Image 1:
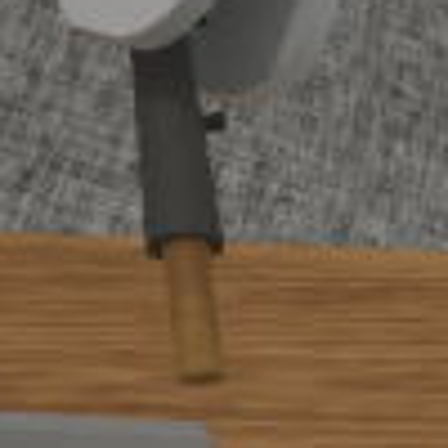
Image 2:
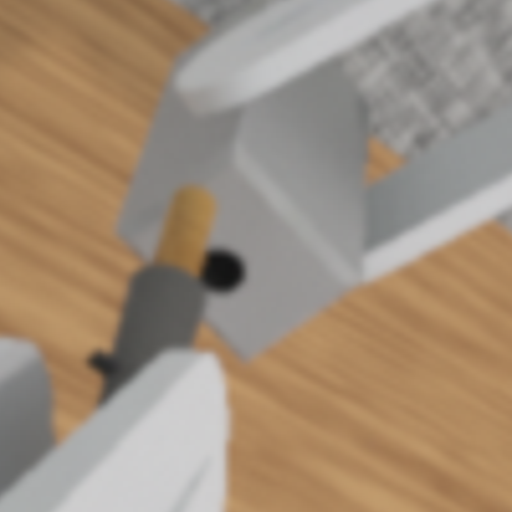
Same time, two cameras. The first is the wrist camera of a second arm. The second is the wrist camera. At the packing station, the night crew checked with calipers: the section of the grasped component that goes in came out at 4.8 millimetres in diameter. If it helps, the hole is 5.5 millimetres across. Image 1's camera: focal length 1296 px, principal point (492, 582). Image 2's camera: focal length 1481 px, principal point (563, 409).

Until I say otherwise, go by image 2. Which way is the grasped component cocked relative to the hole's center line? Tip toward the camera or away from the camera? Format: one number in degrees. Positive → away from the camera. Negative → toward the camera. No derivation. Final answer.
-17
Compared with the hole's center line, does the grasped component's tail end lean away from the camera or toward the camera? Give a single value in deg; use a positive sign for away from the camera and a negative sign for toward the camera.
17
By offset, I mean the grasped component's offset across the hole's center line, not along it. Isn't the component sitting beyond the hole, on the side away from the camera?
No
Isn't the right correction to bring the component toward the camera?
No
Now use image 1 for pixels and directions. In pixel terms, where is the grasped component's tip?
(202, 379)
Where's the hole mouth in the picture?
(111, 417)
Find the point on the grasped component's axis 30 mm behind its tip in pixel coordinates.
(166, 101)
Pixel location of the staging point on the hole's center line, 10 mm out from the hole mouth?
(113, 320)
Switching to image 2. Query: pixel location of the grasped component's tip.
(195, 201)
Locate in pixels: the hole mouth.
(219, 271)
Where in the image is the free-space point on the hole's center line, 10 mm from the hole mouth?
(210, 313)
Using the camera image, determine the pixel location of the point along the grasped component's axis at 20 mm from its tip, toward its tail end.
(155, 334)
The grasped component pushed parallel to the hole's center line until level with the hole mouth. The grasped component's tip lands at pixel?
(199, 184)
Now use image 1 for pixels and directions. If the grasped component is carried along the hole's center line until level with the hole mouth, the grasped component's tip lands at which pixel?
(200, 422)
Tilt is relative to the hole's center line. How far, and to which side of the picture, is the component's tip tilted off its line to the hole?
8° to the right
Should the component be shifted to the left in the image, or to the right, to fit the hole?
It should be shifted to the left.
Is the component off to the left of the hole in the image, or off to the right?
It's off to the right.
